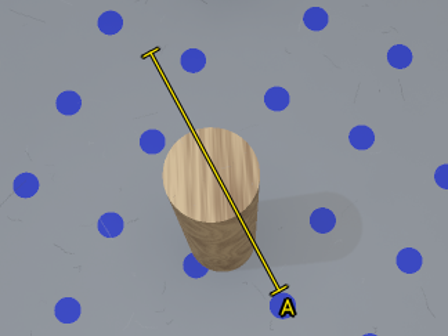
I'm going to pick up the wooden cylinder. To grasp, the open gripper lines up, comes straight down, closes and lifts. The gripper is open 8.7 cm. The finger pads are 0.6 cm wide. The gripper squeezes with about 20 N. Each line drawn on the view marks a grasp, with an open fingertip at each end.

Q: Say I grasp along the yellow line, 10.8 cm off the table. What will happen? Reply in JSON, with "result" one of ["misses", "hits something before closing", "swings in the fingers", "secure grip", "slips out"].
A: {"result": "misses"}
